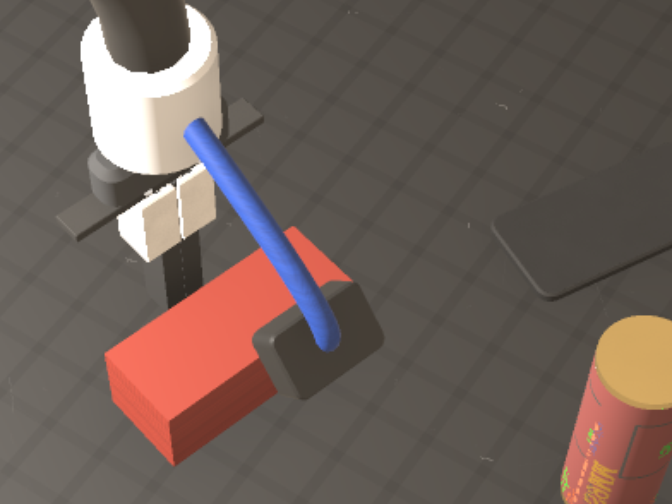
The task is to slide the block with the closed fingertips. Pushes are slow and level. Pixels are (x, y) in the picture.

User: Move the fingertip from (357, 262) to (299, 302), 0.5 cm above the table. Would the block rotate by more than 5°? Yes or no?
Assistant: No
